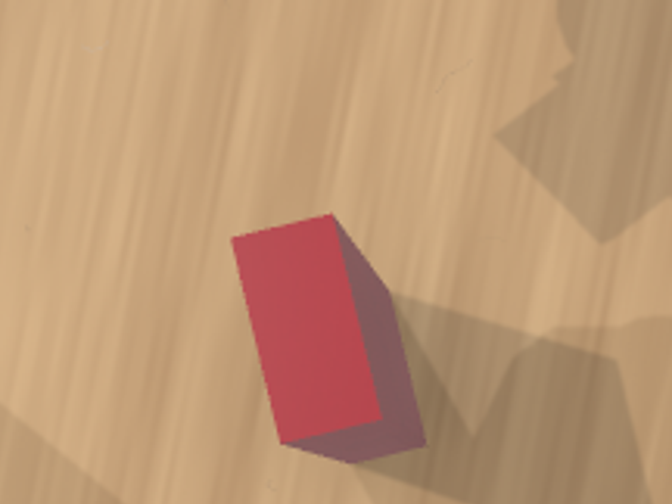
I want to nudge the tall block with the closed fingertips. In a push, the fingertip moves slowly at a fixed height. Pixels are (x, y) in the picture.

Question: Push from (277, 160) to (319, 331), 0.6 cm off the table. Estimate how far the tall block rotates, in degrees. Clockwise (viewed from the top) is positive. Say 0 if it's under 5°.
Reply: -14
